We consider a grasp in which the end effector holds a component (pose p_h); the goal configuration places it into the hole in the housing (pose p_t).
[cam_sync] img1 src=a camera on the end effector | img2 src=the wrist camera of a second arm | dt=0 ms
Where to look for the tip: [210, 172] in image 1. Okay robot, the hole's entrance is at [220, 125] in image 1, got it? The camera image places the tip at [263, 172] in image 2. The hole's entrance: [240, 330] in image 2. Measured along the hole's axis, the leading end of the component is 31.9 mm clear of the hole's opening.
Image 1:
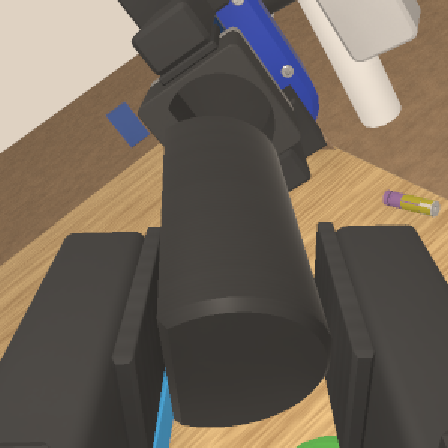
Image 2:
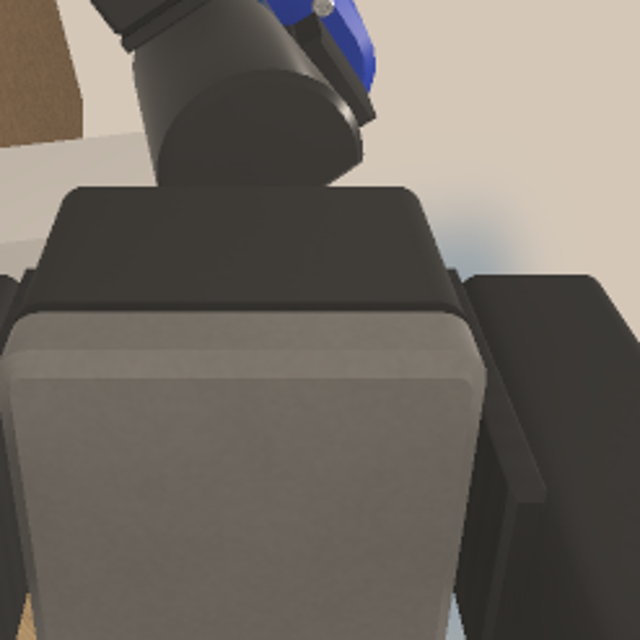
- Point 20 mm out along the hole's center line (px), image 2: [240, 224]
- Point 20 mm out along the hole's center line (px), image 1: [218, 159]
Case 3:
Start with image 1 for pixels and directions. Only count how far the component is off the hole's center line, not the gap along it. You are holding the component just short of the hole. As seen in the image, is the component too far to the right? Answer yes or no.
No
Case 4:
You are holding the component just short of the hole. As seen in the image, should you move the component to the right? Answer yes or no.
Yes
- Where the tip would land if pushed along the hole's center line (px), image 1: [215, 115]
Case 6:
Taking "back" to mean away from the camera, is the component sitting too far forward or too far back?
too far forward
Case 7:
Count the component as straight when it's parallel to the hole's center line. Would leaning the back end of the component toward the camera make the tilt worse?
No
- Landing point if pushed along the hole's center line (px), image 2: [272, 324]
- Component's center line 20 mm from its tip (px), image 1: [216, 243]
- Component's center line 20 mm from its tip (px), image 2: [236, 115]
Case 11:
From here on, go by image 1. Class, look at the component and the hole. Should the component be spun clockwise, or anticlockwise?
anticlockwise
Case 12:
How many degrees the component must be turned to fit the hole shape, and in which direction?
34° counterclockwise
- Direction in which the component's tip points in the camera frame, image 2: [0.19, 0.39, -0.90]
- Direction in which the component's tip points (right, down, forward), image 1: [-0.11, -0.55, 0.83]
